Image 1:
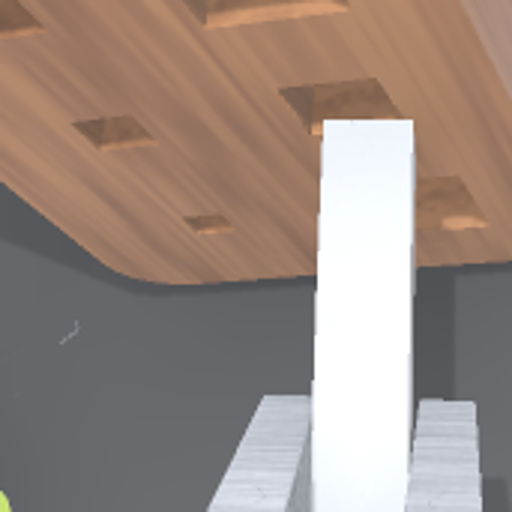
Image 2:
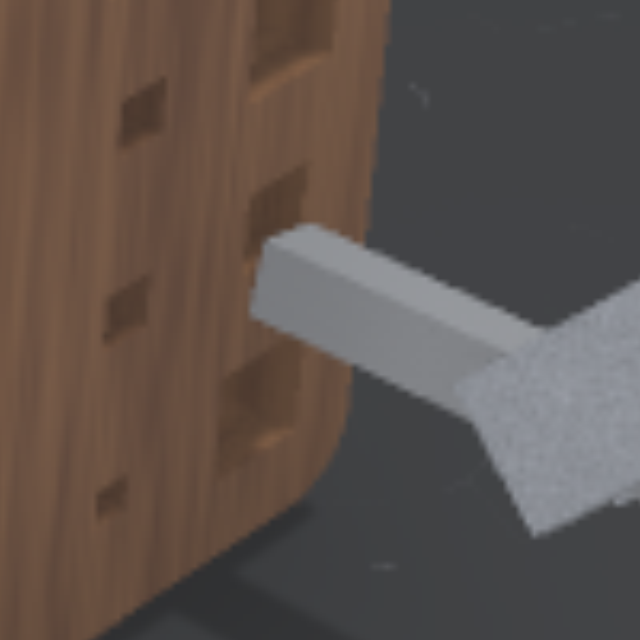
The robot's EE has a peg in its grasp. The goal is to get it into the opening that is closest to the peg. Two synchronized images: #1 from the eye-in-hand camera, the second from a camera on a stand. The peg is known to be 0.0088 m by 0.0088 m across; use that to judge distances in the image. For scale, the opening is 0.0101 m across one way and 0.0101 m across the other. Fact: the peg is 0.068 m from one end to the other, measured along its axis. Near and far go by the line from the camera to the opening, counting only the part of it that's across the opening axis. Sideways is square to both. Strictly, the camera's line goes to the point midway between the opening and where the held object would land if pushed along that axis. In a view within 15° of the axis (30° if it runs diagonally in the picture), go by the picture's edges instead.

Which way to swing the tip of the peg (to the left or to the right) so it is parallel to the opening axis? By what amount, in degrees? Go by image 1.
right, 1.6°

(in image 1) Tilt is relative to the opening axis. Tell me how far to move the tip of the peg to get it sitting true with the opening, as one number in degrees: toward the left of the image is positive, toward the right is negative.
-1.6°

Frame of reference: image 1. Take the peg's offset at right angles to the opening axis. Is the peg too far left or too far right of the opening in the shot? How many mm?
Right, 3.1 mm

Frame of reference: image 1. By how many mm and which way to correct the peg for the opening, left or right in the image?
3.1 mm left

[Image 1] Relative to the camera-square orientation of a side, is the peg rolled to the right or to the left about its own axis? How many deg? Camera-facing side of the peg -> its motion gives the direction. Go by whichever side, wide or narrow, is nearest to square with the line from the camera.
left, 4.1°

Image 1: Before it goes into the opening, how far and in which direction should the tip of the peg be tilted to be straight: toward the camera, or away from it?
2.7° toward the camera

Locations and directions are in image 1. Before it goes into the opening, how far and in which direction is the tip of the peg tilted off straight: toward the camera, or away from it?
2.7° away from the camera

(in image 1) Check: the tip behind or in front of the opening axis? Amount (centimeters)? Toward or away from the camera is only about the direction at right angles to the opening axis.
behind, 0.62 cm

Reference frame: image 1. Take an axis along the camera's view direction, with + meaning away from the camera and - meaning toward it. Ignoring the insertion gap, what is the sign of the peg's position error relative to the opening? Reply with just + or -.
+

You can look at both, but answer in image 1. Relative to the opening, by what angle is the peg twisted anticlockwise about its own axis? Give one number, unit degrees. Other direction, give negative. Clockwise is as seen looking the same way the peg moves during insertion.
-14.5

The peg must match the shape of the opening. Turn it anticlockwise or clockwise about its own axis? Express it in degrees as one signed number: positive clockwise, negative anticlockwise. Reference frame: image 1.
-14.5
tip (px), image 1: [370, 141]
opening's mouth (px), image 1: [342, 107]
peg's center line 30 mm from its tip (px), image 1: [363, 422]
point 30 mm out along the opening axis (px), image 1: [323, 401]
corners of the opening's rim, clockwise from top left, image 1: [275, 89], [375, 78], [406, 125], [311, 134]
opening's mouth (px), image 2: [276, 217]
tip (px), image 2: [280, 268]
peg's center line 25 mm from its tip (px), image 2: [481, 362]
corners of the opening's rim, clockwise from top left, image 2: [250, 197], [310, 160], [303, 237], [243, 275]
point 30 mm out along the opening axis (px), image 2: [512, 343]
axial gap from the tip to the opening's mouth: 0.05 cm
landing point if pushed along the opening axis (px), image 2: [276, 266]
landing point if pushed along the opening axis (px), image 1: [371, 136]

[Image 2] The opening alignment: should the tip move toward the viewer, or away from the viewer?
toward

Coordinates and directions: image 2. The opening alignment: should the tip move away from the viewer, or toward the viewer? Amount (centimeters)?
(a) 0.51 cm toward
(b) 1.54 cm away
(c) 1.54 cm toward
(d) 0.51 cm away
a
